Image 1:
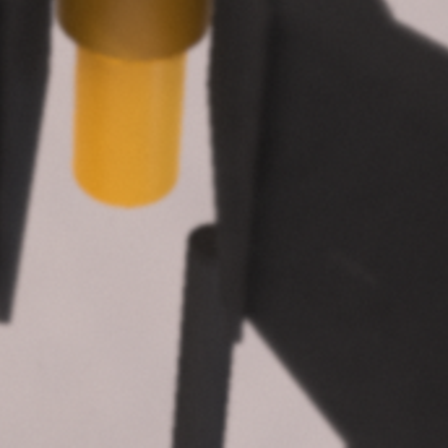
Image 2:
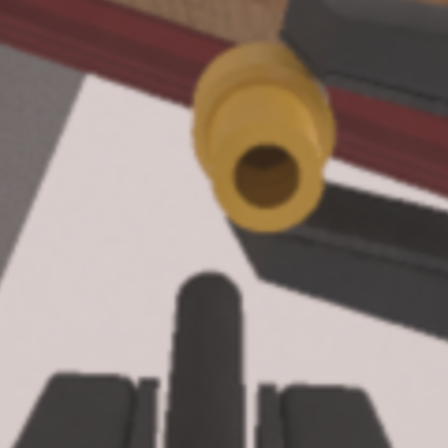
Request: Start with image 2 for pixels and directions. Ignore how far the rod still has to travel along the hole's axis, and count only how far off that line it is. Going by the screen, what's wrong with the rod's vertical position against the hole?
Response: It's low

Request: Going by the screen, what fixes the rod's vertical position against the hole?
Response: Bring it higher

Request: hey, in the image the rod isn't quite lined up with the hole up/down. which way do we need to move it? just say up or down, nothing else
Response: up

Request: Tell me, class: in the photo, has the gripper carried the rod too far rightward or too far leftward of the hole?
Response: It has carried it too far leftward.
